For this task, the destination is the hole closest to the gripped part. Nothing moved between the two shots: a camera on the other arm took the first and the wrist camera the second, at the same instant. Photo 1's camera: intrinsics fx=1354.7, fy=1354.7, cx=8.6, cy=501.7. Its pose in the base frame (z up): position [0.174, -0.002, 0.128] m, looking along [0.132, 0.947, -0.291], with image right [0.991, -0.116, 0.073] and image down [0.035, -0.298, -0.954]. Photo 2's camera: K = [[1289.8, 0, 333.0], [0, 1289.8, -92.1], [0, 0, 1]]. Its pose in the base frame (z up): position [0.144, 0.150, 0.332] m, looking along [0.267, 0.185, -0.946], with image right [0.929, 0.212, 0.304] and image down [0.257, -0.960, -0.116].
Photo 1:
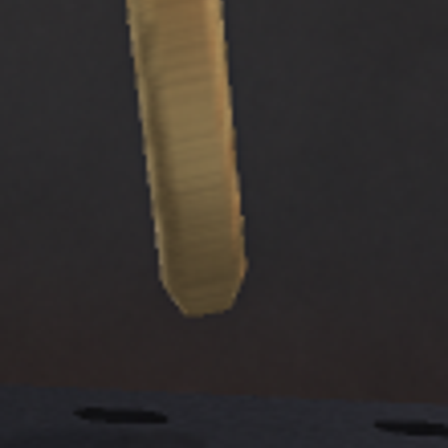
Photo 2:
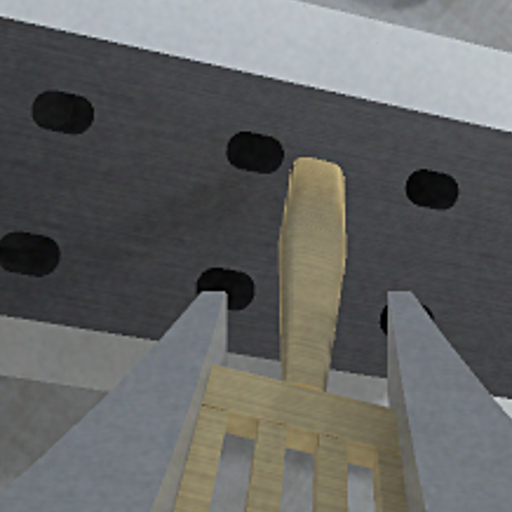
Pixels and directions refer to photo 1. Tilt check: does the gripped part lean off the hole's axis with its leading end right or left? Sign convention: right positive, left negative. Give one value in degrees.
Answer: 12

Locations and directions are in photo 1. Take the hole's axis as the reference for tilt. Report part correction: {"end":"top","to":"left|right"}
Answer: {"end":"top","to":"right"}

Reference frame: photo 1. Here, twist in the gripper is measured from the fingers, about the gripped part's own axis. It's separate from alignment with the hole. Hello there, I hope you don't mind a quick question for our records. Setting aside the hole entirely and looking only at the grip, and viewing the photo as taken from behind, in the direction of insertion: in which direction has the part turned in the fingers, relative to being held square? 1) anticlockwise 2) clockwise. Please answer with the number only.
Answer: 2

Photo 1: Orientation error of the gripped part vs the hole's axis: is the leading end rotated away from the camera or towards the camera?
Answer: Away

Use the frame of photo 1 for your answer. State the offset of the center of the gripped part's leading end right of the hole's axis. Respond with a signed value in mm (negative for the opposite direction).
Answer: 8

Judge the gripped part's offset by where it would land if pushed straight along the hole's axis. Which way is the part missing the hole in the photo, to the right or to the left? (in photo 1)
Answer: It's missing it to the right.

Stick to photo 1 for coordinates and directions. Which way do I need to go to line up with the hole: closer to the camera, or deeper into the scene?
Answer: Closer to the camera.
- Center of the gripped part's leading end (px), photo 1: (207, 308)
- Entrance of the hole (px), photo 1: (121, 416)
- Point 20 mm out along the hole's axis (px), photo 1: (139, 241)
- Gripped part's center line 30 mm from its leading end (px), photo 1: (177, 37)
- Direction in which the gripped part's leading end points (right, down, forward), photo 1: [0.17, 0.86, 0.49]
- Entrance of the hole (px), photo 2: (255, 152)
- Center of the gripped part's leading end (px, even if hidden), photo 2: (317, 170)
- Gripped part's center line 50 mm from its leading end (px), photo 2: (312, 241)
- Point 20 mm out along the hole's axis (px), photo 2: (283, 160)
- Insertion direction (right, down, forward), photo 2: [-0.30, 0.12, 0.95]
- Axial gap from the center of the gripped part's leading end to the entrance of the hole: 13 mm
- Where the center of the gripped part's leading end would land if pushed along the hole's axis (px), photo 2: (297, 164)
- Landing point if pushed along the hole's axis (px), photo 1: (194, 420)

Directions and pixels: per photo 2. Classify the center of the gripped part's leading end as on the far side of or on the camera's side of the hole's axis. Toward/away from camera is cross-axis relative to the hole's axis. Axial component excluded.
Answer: Far side

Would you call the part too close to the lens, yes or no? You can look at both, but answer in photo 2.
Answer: No
